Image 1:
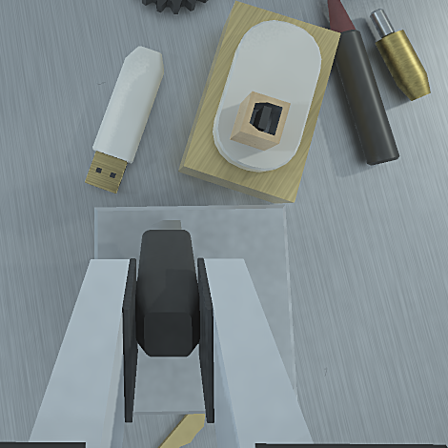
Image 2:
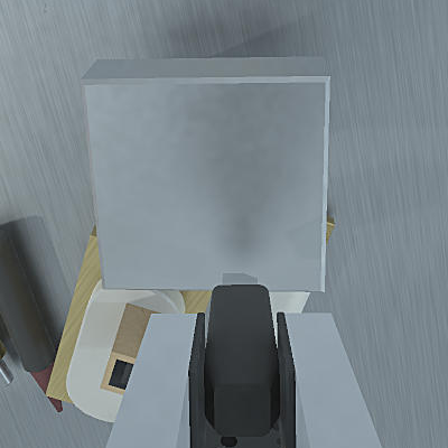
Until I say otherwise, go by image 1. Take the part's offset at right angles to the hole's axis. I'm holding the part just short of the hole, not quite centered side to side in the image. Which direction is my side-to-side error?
Leftward.

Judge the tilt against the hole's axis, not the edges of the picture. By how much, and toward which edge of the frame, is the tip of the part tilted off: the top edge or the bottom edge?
16° toward the top edge

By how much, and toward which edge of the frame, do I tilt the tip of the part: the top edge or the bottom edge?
16° toward the bottom edge

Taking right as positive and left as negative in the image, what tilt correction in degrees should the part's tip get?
-2°

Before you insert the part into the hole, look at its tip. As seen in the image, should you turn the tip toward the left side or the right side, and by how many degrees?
The left side, 2 degrees

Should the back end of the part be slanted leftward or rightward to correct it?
It should be slanted rightward.

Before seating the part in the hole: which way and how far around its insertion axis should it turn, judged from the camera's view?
clockwise 19°

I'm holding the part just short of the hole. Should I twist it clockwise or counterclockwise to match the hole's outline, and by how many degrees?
Clockwise, 19 degrees.

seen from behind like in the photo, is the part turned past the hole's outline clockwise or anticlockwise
anticlockwise

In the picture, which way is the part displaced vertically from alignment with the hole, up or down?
Down
